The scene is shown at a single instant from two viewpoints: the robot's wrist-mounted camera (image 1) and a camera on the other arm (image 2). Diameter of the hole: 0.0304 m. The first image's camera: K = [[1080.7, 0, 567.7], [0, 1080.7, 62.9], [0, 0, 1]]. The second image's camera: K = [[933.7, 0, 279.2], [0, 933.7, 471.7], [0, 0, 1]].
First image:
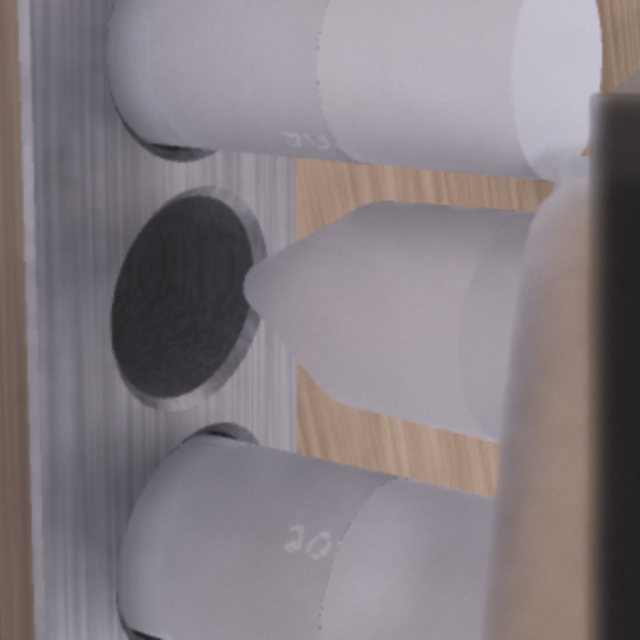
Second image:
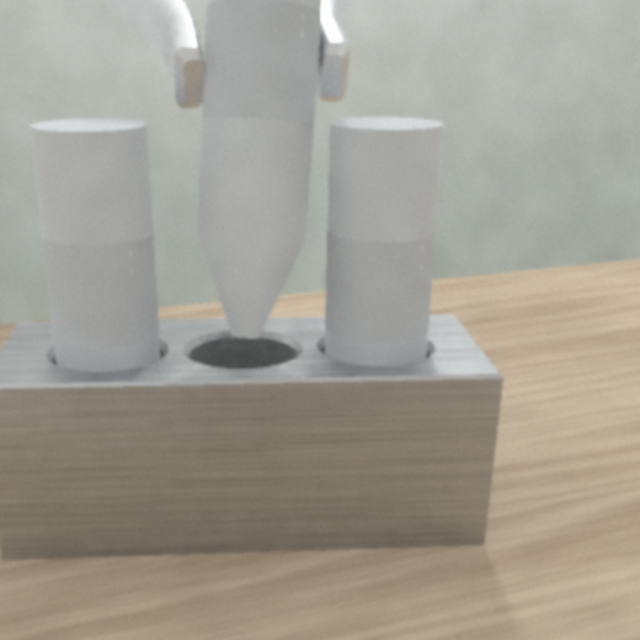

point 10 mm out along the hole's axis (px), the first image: (249, 305)
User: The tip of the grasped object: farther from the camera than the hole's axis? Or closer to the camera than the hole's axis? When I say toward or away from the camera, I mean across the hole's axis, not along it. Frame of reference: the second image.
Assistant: closer
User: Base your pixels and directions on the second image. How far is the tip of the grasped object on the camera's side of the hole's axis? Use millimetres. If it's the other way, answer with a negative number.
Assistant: 8
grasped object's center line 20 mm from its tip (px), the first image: (350, 298)
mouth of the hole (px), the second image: (242, 348)
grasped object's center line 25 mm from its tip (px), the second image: (251, 242)
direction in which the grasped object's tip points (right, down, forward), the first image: [-0.81, 0.02, 0.59]
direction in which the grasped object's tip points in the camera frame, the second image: [-0.07, 0.97, 0.22]
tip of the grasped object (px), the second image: (245, 336)
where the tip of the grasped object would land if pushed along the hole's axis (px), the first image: (232, 279)
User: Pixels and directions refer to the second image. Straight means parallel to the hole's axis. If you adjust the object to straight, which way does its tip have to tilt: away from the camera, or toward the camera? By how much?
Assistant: Away from the camera, 13 degrees
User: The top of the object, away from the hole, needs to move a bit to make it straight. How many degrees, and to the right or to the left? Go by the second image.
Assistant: 4° to the left
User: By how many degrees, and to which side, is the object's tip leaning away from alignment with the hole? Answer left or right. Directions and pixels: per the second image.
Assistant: 4 degrees, left
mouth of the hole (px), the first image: (196, 296)
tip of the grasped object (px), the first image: (262, 284)
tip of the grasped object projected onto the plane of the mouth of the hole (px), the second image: (245, 357)
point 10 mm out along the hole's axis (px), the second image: (242, 313)
